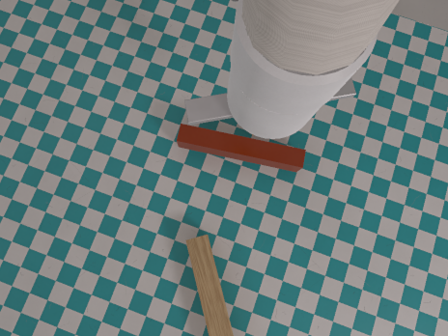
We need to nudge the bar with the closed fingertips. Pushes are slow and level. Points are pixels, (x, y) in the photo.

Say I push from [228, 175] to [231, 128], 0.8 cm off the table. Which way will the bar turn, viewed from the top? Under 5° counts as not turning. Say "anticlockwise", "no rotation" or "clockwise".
clockwise
